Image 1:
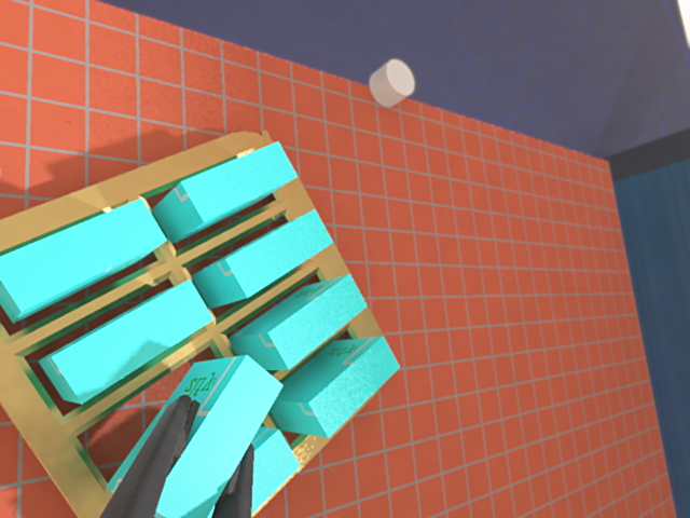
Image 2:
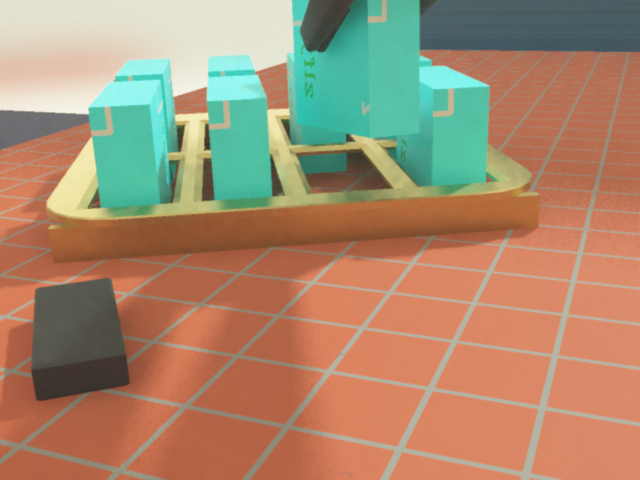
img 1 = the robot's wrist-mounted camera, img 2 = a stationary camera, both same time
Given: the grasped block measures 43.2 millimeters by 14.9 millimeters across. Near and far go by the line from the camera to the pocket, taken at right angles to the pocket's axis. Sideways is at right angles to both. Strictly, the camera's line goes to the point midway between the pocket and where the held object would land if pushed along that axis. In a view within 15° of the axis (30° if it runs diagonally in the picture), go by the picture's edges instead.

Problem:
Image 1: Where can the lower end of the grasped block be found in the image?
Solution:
(171, 433)

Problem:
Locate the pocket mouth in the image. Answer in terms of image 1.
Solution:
(166, 413)

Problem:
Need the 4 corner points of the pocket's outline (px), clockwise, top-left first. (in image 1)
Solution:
(76, 436), (210, 345), (240, 394), (114, 493)

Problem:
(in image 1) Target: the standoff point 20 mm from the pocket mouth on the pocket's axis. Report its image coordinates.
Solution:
(186, 417)

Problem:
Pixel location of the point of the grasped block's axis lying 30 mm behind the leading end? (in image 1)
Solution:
(214, 437)

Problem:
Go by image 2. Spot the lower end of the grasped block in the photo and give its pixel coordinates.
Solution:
(353, 127)

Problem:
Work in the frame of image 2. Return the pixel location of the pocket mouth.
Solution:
(340, 165)

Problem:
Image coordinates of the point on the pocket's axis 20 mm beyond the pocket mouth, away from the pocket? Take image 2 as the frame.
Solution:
(338, 96)

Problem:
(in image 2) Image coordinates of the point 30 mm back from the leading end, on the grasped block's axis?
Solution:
(351, 16)

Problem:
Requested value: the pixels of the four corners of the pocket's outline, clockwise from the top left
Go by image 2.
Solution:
(294, 149), (361, 145), (395, 186), (313, 191)

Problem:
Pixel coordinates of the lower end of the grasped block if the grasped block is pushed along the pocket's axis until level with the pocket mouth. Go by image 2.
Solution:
(354, 168)

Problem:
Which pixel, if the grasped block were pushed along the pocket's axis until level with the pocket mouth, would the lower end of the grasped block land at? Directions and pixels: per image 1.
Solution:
(160, 430)

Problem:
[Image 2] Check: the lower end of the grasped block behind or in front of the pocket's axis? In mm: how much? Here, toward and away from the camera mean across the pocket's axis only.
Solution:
in front, 3.6 mm

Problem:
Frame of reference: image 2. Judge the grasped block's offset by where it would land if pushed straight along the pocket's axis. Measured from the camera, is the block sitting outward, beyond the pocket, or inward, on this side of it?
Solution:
Inward

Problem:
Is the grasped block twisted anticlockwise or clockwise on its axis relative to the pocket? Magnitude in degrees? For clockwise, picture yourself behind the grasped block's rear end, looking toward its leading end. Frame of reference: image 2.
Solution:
anticlockwise, 20°

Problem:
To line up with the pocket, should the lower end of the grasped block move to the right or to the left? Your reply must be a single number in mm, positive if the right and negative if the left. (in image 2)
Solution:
-4.0

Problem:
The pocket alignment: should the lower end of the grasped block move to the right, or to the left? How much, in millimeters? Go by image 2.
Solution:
left, 4.0 mm

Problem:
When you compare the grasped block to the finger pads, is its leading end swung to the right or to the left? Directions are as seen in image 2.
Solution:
left

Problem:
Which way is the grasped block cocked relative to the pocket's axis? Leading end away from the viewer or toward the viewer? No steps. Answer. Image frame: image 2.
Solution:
toward

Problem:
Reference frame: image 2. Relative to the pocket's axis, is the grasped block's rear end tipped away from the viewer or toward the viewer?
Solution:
away

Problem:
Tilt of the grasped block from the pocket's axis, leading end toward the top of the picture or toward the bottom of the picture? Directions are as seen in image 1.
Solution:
down

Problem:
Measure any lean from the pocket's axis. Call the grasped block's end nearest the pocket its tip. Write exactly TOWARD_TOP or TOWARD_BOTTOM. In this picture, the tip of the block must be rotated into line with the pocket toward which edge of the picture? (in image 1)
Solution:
TOWARD_TOP
